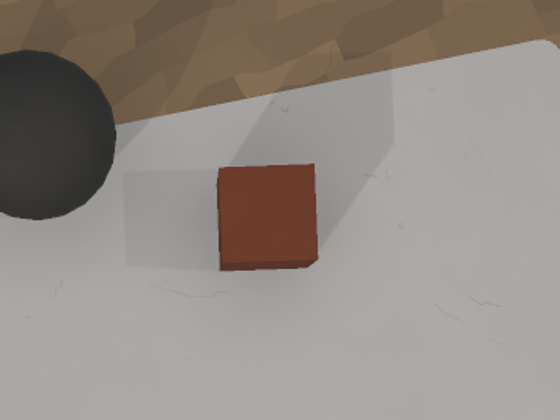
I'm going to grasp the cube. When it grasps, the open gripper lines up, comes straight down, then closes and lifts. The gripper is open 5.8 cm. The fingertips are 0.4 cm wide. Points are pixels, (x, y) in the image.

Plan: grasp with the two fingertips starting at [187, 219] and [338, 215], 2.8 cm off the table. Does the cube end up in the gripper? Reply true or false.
true
